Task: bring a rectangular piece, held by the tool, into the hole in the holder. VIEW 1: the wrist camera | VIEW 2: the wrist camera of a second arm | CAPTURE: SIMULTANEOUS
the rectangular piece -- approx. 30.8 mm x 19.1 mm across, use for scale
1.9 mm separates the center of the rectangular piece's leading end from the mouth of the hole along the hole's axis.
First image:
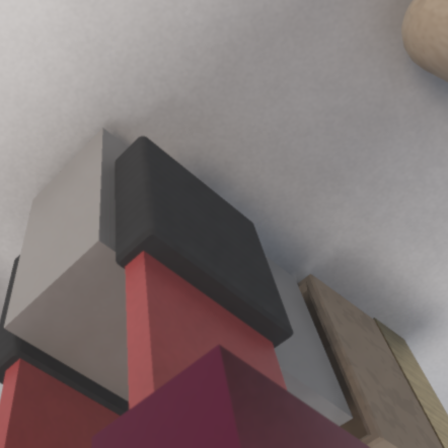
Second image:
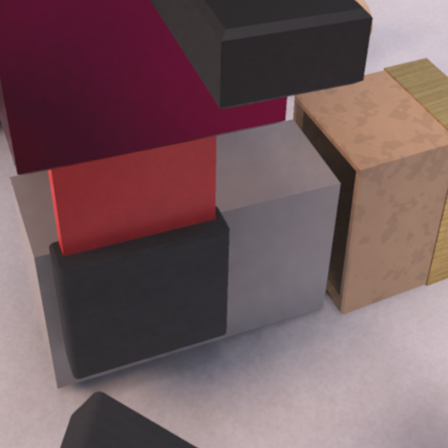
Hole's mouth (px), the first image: [286, 379]
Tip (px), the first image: [276, 367]
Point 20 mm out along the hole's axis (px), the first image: [202, 326]
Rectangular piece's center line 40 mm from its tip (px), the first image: [106, 248]
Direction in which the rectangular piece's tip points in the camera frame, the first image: [0.75, 0.57, 0.33]
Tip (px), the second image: [308, 215]
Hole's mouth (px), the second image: [318, 206]
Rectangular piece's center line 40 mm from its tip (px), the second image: [91, 270]
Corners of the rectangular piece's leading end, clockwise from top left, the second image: [293, 119], [340, 183], [323, 307], [282, 241]
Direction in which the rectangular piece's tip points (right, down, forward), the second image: [0.90, -0.21, 0.38]
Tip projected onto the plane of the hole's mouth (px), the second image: [317, 212]
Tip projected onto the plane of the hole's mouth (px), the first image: [284, 372]
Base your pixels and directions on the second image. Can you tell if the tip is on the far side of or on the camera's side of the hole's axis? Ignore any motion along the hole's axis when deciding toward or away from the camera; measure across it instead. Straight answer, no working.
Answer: Far side
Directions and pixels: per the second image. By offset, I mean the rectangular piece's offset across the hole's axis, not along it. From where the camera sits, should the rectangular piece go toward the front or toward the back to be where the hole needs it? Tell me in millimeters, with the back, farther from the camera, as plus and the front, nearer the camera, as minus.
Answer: -1.2 mm
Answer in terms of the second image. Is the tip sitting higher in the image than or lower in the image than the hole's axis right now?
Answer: Lower
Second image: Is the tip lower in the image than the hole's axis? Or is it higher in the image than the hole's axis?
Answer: Lower
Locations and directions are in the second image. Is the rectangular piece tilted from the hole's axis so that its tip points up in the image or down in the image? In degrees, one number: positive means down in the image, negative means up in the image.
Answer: 2.7
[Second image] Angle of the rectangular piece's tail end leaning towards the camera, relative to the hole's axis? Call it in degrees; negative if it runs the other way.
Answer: -1.1
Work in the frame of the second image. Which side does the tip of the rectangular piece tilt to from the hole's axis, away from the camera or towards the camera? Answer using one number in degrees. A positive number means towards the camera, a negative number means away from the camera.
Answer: 1.1
